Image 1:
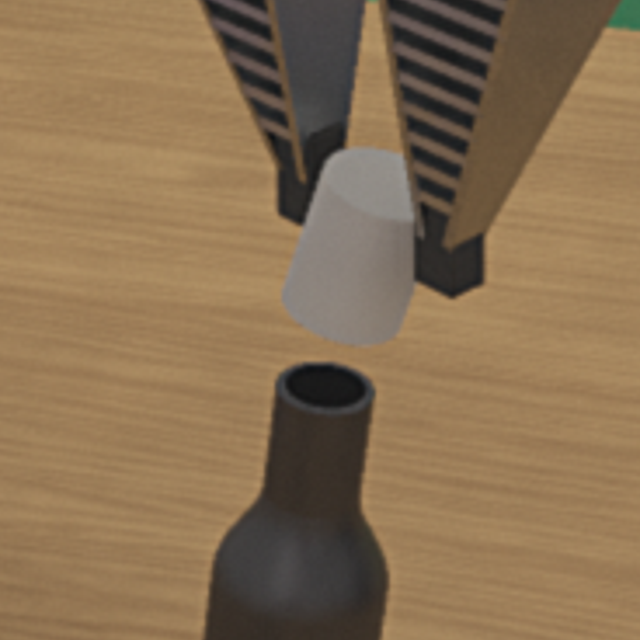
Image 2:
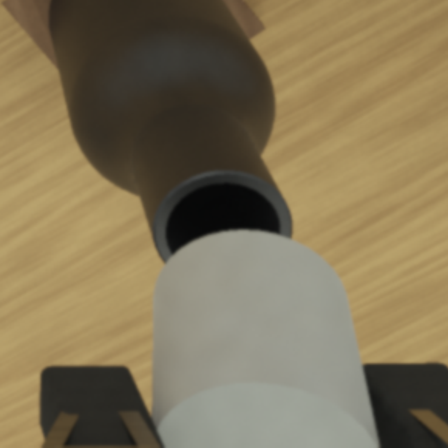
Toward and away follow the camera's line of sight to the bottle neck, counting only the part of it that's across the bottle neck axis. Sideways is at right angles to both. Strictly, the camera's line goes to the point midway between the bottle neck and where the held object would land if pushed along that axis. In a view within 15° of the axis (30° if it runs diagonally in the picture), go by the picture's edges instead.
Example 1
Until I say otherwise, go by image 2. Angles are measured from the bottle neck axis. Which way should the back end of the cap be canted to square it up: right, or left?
It should be canted right.
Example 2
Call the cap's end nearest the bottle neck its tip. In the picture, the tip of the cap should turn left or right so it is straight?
left
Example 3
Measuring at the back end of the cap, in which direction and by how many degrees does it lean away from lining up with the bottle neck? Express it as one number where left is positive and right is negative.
+10°
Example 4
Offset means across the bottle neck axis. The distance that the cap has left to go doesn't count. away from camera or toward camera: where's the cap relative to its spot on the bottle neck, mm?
away from camera, 1 mm
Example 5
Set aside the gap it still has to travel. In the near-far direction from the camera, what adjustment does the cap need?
Move it nearer the camera.
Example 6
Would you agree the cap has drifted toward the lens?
No
